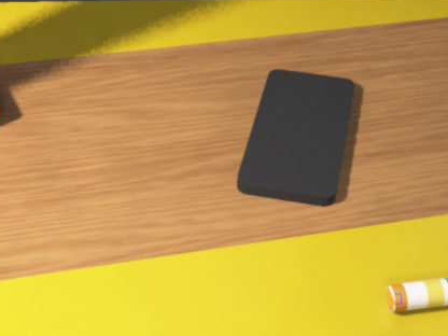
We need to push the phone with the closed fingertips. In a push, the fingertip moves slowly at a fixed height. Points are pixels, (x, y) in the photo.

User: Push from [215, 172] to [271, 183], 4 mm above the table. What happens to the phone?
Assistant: It slides, and turns counterclockwise by about 20° (seen from above).
